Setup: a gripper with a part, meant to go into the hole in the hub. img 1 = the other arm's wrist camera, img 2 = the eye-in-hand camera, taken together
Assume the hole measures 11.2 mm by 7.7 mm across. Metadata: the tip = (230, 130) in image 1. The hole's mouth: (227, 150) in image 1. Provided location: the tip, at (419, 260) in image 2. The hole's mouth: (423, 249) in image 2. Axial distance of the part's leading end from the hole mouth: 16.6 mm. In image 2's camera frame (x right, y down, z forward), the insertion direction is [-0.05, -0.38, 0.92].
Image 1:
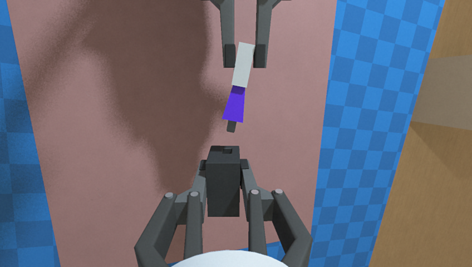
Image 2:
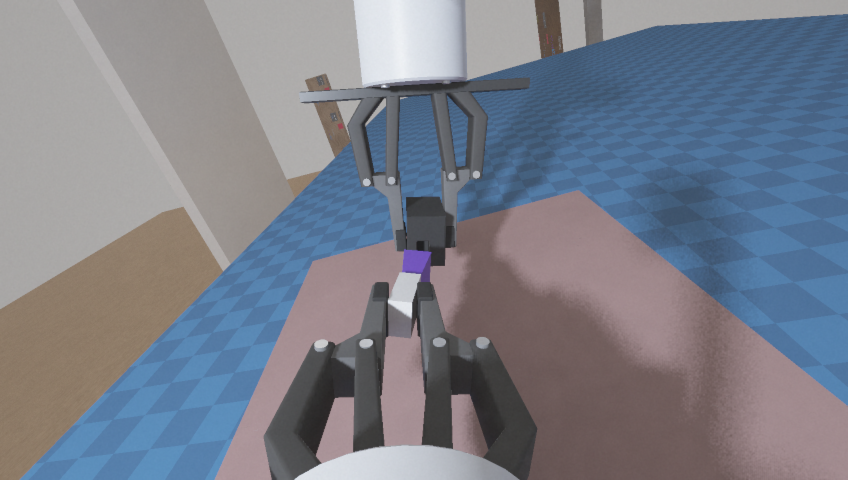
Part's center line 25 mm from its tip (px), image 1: (236, 98)
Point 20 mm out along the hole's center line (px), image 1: (226, 126)
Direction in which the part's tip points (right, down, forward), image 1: [-0.19, 0.93, 0.31]
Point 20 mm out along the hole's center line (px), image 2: (424, 263)
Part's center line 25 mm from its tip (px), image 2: (412, 280)
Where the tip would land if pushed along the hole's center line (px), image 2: (418, 249)
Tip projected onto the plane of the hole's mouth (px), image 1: (230, 150)
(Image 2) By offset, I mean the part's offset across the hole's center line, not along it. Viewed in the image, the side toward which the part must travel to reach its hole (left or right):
Right
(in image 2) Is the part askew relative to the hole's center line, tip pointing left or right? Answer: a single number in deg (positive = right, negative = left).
10
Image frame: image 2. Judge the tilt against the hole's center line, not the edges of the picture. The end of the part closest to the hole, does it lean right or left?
It leans right.
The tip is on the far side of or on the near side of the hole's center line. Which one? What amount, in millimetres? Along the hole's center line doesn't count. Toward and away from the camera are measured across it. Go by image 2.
Near side, 0.4 mm
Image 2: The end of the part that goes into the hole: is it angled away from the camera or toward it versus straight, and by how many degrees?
Away from the camera, 2°
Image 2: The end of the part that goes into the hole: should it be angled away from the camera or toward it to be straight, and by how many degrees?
Toward the camera, 2°
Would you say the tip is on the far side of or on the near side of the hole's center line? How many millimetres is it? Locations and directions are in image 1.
Near side, 0.2 mm
